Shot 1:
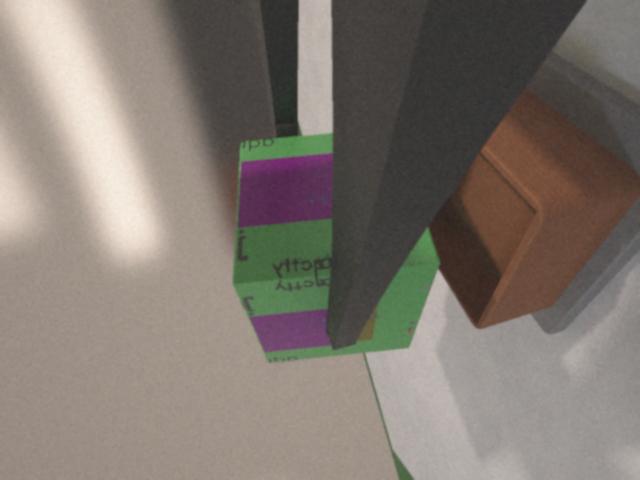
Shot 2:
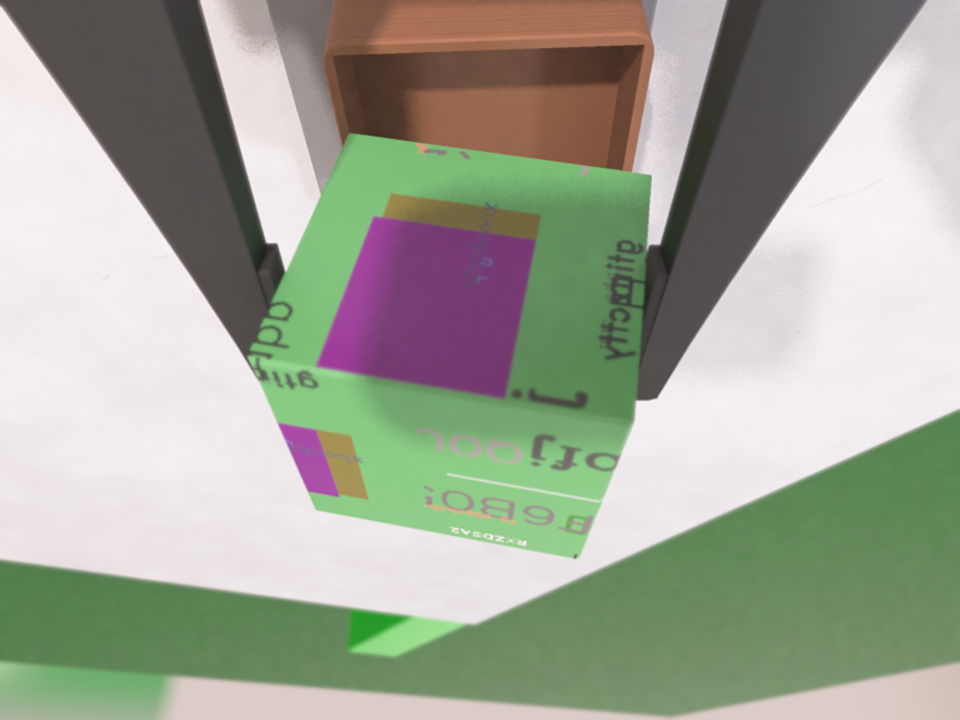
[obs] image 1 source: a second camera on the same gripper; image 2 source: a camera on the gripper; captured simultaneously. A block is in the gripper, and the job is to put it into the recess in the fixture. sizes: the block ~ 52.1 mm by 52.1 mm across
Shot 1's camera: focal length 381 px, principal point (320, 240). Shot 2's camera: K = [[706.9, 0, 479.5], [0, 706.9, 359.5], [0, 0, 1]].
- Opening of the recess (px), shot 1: (451, 213)
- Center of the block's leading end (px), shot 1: (403, 241)
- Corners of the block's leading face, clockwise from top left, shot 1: (395, 129), (440, 262), (410, 345), (382, 230)
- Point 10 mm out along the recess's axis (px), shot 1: (422, 221)
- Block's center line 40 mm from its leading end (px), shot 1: (281, 253)
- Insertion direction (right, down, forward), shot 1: [0.96, -0.26, 0.13]
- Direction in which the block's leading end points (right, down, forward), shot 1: [0.99, -0.10, 0.02]
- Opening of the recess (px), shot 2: (490, 172)
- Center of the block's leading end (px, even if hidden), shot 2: (493, 256)
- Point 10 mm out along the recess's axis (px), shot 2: (491, 206)
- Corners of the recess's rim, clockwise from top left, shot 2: (332, 55), (644, 44), (607, 258), (378, 265)
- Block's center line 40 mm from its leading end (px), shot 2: (452, 428)
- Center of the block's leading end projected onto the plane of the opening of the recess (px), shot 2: (491, 201)
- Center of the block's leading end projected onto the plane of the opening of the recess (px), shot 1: (446, 229)

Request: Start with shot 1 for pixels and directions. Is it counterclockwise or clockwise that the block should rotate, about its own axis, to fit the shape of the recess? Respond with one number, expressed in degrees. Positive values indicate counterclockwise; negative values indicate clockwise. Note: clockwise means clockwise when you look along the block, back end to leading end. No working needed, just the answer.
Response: 2.7

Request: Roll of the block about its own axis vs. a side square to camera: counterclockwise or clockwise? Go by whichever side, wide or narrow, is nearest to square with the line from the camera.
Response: Counterclockwise

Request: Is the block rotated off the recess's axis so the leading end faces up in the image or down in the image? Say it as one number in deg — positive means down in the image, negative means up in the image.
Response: 9.5

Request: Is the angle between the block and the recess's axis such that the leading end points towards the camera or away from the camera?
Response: Towards

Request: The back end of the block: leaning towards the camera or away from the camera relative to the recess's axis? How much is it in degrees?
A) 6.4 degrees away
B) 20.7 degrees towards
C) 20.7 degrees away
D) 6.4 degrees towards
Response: A

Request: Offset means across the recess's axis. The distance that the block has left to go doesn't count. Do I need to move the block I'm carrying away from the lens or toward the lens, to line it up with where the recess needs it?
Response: I need to move it toward the lens.

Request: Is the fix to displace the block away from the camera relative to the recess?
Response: No
